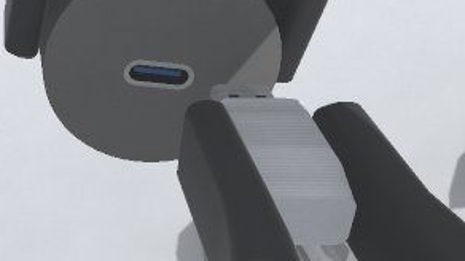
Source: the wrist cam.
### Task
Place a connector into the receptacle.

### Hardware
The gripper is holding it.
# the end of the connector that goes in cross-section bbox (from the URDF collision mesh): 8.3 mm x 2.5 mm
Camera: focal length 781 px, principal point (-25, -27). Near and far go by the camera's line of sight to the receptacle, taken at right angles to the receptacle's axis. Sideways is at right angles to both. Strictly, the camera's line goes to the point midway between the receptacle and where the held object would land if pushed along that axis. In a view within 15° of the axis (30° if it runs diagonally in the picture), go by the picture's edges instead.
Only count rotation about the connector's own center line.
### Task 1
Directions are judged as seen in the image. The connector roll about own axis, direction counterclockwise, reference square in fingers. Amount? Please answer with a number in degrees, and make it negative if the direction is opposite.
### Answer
0.0
